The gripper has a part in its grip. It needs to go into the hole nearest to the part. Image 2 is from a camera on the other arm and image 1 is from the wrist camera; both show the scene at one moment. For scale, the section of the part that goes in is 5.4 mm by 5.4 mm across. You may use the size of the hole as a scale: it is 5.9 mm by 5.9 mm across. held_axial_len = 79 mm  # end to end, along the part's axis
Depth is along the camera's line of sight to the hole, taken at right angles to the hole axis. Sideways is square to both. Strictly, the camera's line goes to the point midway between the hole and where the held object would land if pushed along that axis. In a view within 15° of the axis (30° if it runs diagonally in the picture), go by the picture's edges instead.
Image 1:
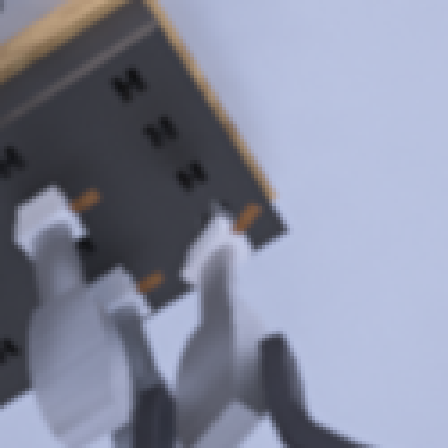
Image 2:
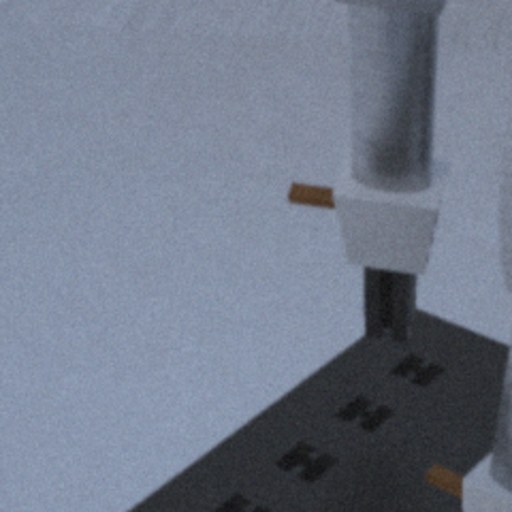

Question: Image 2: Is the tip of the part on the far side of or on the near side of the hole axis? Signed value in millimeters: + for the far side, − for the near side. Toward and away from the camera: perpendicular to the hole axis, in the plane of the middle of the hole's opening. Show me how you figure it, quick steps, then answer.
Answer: Image 2: tip at (390, 324), hole at (365, 413)
Image 1: tip at (215, 217), hole at (191, 176)
Let g be the gap along the axis, d the offset away from image 2's camera, and s the offset to the right in image 2
s ≈ 2.2 mm
In image 2 it looks 11.4 mm out along the axis: 0.8 g + 0.59 d - 0.01 s = 11.4
In image 1 it looks 0.4 mm across the axis (right is positive): 0.6 d - 0.8 s = 0.4
Solving: g = 11.6 mm, d = 3.6 mm
Answer: +3.6
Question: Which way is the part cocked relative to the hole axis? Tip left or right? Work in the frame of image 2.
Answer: right
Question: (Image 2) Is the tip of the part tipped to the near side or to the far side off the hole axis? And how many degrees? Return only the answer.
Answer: far side, 18°
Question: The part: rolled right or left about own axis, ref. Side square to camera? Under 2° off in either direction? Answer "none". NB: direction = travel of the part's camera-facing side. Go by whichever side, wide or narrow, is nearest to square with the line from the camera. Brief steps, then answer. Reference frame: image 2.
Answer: Across its tip, its midline runs from (369, 321) to (411, 327)
Square to the camera, that would run from (368, 324) to (411, 324)
So it's rolled about 11° left
Answer: left
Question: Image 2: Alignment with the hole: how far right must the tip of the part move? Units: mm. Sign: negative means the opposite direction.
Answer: -2.2
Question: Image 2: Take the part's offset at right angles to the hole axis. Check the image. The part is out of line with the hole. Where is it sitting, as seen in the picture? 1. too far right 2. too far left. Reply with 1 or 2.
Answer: 1
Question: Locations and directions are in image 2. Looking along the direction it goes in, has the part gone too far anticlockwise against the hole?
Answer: Yes
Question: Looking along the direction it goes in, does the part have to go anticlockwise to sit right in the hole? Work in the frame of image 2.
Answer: No
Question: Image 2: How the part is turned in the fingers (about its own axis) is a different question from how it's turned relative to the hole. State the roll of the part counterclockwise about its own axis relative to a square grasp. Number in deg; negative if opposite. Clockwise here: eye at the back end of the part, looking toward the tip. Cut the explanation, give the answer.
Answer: +27
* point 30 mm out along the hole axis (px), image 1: (230, 252)
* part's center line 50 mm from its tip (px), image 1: (220, 327)
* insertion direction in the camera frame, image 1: [-0.25, -0.52, 0.82]
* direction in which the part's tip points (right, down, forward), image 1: [0.00, -0.35, 0.94]
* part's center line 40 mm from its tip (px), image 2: (392, 61)
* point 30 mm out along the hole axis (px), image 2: (382, 202)
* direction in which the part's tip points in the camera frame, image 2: [0.03, 0.54, 0.84]
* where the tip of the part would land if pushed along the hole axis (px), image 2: (383, 398)
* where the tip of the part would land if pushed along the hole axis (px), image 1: (200, 190)
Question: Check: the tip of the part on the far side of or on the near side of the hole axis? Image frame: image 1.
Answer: far side
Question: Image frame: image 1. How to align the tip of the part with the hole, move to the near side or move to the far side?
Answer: near side
